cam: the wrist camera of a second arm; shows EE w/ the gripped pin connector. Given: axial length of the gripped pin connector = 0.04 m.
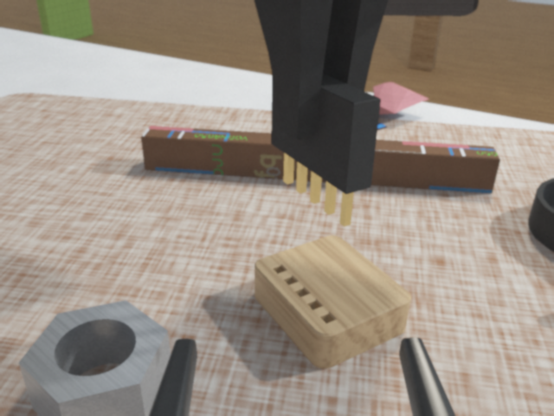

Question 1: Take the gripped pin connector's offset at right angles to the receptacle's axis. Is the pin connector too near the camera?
Yes
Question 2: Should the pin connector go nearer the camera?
No
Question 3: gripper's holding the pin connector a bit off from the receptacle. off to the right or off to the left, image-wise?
to the right
